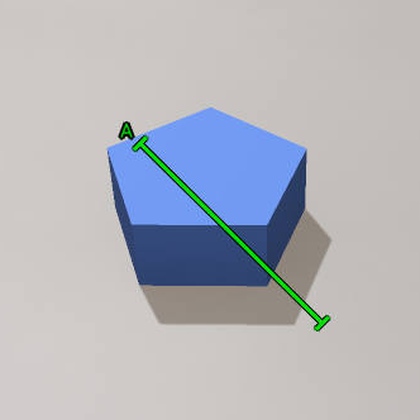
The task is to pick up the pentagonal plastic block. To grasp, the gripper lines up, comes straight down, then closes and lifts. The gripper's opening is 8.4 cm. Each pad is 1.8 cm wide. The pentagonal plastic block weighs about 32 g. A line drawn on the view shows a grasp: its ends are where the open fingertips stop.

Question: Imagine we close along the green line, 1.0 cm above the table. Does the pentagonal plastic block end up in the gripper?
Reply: Yes
